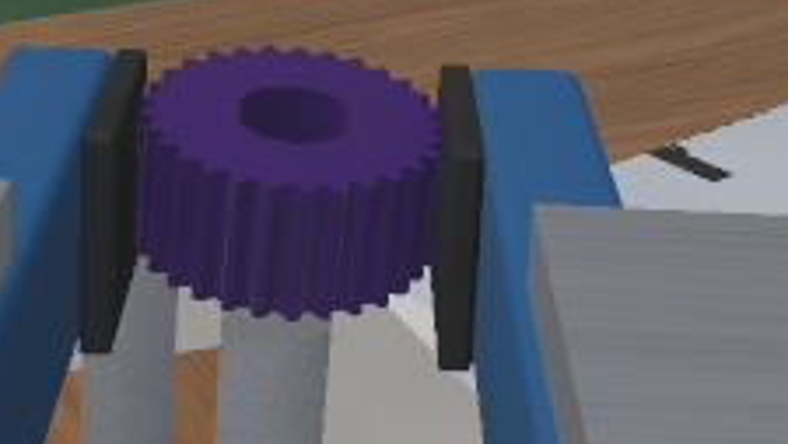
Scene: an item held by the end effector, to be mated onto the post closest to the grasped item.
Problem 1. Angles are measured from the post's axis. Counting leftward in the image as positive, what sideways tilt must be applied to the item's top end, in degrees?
2°

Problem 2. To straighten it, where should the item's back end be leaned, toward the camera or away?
It should be leaned away from the camera.

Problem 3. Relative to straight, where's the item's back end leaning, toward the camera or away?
It's leaning toward the camera.

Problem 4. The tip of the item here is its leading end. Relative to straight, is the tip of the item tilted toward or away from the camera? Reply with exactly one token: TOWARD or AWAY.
AWAY
